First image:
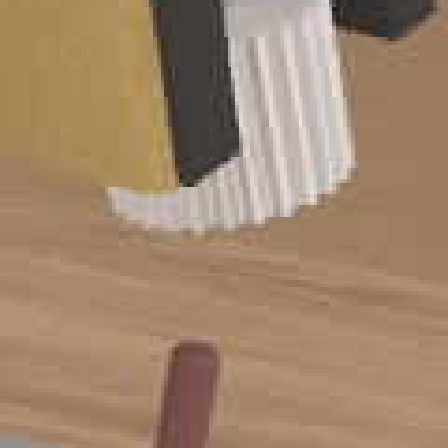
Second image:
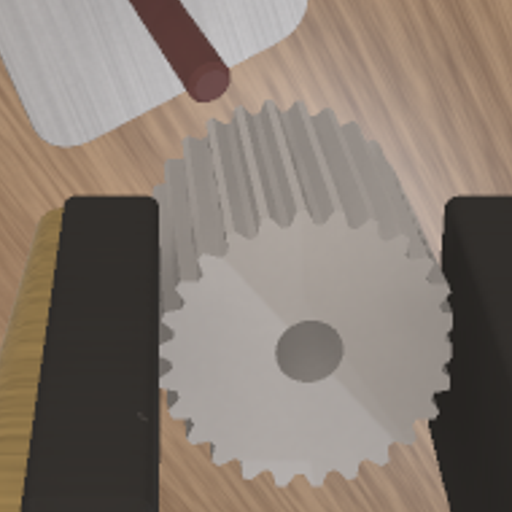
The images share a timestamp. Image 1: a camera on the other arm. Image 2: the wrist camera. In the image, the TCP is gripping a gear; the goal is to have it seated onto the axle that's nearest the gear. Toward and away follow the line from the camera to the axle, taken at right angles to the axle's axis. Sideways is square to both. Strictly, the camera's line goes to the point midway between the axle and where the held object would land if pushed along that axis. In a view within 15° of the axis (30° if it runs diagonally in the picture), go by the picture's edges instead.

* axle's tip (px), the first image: x=197, y=348
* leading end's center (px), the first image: x=232, y=177
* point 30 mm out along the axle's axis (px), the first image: x=247, y=58
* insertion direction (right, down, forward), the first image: [-0.19, 0.96, 0.20]
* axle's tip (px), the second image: x=211, y=85
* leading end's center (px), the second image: x=275, y=219
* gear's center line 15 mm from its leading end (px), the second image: x=303, y=329
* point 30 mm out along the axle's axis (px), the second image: x=352, y=292
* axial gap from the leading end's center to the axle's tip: 19 mm
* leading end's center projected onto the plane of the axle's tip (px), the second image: x=199, y=102
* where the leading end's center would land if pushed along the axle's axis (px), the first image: x=201, y=356
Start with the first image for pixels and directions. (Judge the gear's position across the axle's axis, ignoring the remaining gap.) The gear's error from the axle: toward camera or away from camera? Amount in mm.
Toward camera, 2 mm.
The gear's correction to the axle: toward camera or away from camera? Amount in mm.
Away from camera, 2 mm.
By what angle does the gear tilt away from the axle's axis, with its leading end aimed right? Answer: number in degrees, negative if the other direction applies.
18
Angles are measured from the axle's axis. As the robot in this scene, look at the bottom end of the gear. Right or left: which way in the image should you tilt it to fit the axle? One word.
left
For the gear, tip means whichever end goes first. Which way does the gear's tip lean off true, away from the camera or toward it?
Away
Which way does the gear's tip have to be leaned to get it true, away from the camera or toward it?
Toward
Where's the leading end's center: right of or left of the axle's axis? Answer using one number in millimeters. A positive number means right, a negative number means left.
1
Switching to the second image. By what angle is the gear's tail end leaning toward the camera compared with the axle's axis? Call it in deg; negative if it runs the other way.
17
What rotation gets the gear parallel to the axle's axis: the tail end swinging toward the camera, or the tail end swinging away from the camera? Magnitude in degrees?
away, 17 deg
